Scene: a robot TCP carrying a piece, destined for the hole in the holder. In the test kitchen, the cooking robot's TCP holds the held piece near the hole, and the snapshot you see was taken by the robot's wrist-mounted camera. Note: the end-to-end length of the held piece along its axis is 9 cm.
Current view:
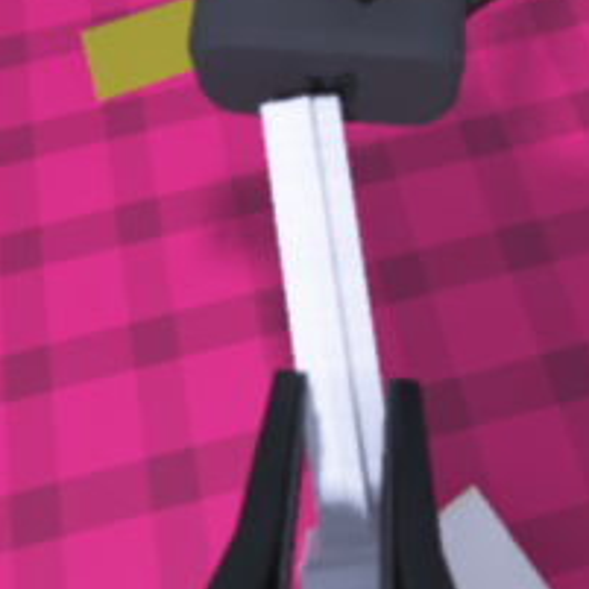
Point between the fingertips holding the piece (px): (345,412)
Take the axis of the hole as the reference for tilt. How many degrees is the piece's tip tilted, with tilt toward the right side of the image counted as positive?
-13.3°
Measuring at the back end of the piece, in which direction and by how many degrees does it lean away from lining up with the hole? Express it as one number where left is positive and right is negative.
-13.3°
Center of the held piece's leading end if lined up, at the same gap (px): (335,108)
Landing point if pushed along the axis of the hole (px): (298,82)
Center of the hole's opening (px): (337,88)
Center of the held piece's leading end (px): (296,103)
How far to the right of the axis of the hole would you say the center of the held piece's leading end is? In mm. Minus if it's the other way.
-6.2
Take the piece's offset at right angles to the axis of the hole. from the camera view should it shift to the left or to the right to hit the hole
to the right
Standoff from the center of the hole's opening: 3.4 mm
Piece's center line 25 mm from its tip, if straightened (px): (281,263)
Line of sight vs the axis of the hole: 66.0°
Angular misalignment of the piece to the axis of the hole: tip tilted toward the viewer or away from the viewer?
Toward
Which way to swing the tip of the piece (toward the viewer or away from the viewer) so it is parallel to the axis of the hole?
Away
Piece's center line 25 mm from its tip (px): (319,267)
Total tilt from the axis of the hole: 21.7°
